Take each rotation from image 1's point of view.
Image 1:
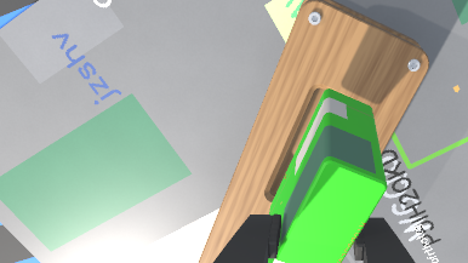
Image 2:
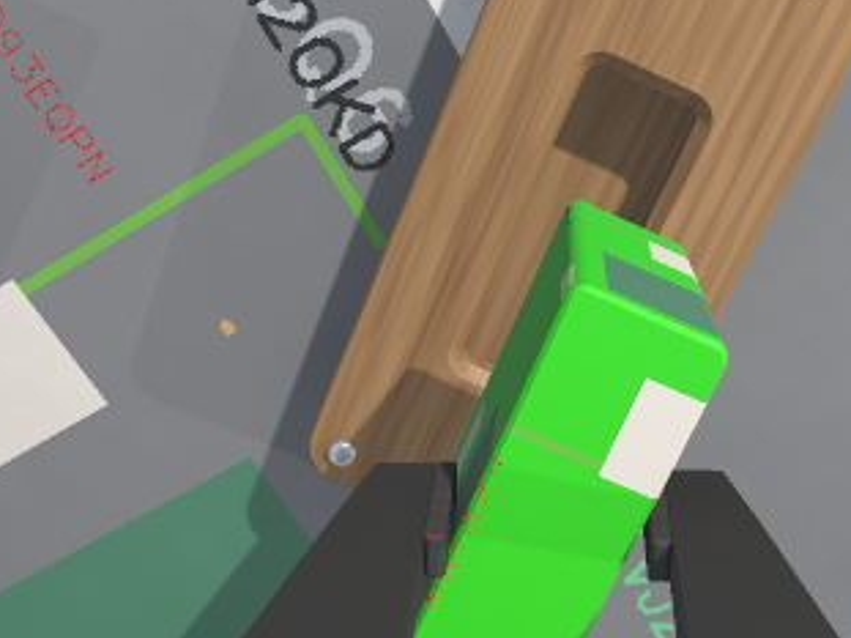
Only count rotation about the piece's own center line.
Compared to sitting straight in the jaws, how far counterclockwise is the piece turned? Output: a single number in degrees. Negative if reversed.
-23
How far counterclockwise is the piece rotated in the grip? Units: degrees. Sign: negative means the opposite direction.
-23
